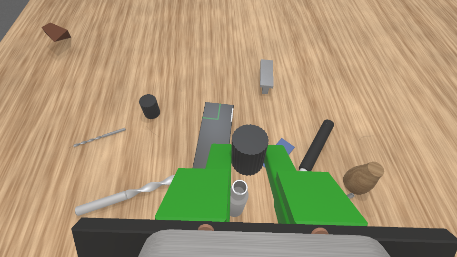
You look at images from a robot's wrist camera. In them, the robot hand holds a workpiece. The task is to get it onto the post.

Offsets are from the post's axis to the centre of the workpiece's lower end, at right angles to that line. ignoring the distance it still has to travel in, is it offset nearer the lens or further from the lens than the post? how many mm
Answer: further from the lens, 1.7 mm
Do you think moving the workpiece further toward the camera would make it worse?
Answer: No
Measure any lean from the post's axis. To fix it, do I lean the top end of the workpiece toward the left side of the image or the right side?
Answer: Right side
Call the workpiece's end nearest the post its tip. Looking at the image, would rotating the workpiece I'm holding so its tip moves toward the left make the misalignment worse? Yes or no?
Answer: No
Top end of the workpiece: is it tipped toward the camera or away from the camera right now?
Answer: away
